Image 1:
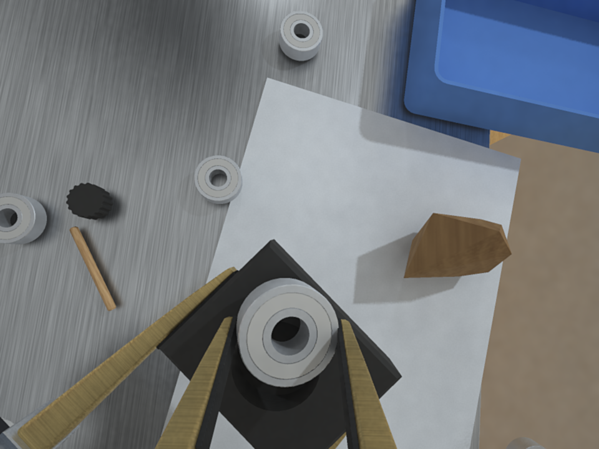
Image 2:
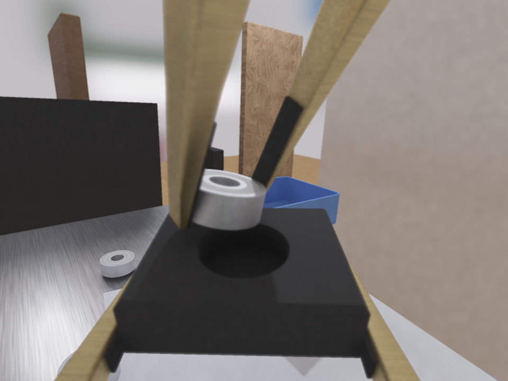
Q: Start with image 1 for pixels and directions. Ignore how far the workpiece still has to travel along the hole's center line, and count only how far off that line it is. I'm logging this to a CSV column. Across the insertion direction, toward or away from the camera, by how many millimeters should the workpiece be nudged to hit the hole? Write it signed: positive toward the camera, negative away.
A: -16
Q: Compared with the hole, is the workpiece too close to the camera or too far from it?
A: Too close
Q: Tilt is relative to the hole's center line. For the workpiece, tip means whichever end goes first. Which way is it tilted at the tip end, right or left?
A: left
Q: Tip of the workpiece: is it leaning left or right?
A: Left.
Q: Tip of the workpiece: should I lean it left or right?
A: Right.
